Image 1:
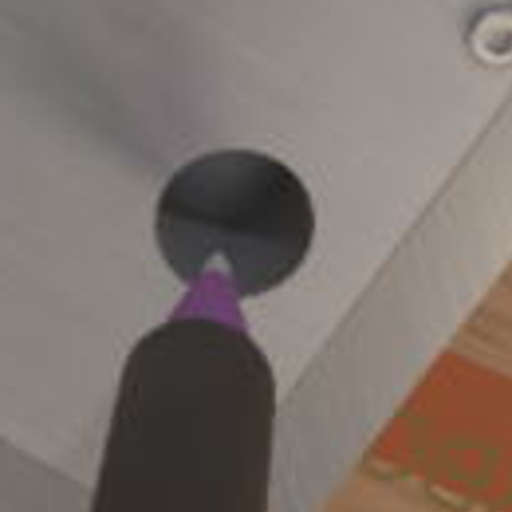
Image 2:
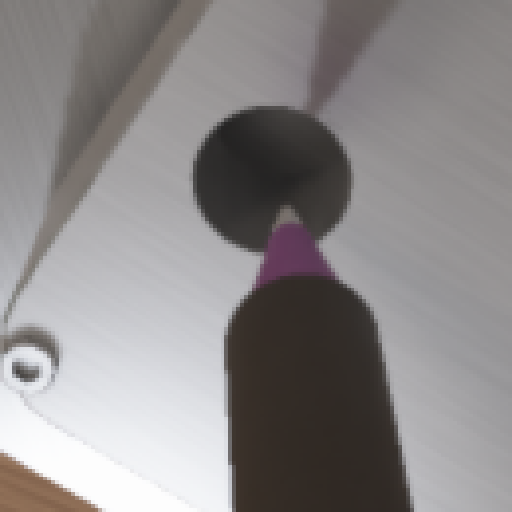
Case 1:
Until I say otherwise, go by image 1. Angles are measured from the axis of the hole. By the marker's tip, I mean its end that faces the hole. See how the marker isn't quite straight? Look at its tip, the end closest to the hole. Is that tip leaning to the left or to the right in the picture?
Right

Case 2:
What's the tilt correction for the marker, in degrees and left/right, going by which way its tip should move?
6° left

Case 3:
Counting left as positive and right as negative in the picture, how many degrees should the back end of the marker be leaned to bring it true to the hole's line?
-6°

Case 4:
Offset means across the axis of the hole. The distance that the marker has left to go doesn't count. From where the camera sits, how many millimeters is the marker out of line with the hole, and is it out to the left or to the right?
2.1 mm, to the left
